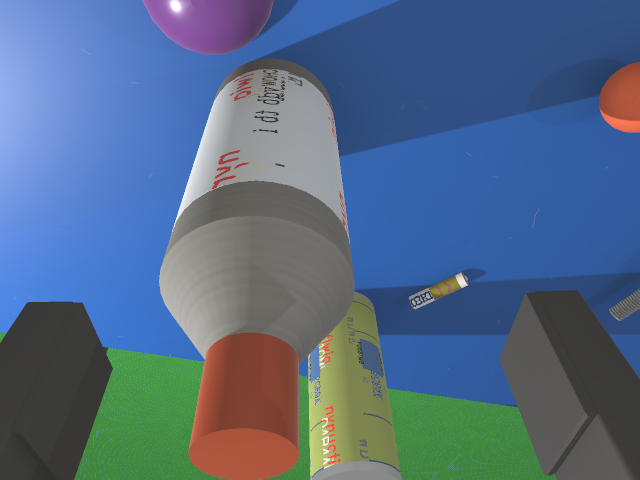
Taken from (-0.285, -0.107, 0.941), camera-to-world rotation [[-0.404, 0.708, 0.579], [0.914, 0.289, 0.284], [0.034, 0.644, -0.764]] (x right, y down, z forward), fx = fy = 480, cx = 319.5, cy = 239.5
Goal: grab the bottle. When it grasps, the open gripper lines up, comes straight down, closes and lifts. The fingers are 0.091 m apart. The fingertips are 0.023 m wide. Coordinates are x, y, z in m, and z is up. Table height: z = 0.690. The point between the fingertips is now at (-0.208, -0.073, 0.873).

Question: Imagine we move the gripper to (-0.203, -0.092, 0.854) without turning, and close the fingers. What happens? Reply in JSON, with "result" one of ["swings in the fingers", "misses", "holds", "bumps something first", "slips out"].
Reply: {"result": "misses"}

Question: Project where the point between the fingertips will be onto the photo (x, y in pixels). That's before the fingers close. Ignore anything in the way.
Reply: (228, 266)
